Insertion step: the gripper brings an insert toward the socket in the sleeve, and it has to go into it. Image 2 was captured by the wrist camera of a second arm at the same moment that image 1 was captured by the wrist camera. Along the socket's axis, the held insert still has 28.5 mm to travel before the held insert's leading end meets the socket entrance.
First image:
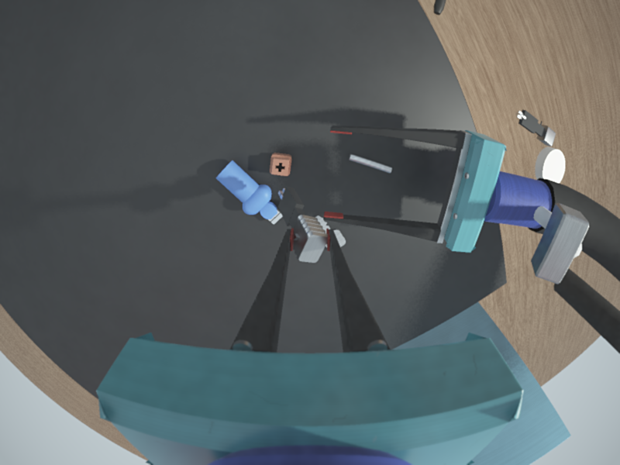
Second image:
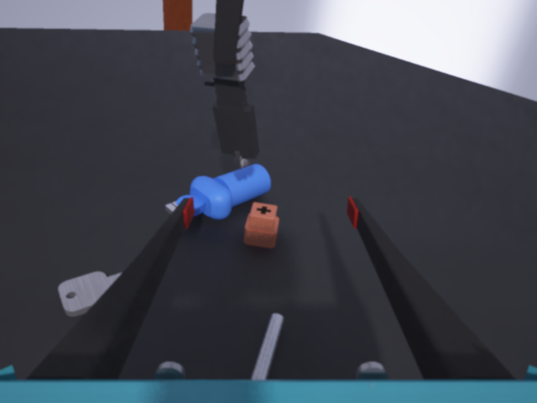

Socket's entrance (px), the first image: (280, 167)
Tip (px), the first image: (283, 192)
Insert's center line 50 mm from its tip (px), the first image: (302, 229)
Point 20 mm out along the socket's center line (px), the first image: (279, 172)
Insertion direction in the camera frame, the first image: [-0.07, -0.43, 0.90]
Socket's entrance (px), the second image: (263, 210)
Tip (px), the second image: (242, 164)
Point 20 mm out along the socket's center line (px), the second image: (267, 178)
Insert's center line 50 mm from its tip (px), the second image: (227, 71)
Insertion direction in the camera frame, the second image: [-0.11, 0.84, 0.53]
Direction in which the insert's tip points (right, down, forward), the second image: [0.07, 0.67, 0.74]
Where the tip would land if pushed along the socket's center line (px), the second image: (239, 211)
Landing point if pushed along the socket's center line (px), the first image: (283, 182)
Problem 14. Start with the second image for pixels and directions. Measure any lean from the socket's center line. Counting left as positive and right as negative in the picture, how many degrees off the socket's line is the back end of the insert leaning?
10°
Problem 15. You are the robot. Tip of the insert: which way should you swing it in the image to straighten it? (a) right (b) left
b
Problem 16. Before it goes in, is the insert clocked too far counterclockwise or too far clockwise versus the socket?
clockwise
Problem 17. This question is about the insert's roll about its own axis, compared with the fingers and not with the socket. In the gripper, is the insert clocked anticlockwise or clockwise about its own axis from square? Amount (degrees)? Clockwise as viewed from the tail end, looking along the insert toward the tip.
Clockwise, 24°
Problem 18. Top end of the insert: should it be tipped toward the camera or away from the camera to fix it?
away
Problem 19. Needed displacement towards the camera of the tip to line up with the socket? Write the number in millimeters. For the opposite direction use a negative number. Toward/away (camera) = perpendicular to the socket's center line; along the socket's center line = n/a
-3.4
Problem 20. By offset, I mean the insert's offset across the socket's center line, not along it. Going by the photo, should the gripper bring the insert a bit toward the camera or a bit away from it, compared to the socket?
A bit away from the camera, 3.4 mm.
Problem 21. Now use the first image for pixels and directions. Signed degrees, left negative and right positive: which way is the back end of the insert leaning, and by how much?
+15°
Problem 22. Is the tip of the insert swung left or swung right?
It's swung left.
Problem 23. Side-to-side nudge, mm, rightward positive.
-2.7 mm
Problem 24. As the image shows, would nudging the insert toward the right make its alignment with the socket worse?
Yes
